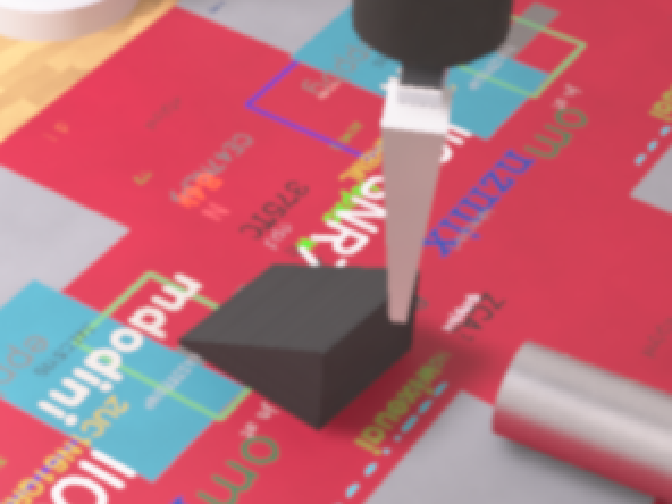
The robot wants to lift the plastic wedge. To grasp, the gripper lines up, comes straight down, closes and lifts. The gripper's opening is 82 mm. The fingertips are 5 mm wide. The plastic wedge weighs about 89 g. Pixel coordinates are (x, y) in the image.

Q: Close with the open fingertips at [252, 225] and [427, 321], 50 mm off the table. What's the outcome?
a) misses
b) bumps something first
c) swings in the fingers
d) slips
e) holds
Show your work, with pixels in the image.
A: Way in: clear.
Between the pads: nothing. They close 8 mm short of it.
Answer: a
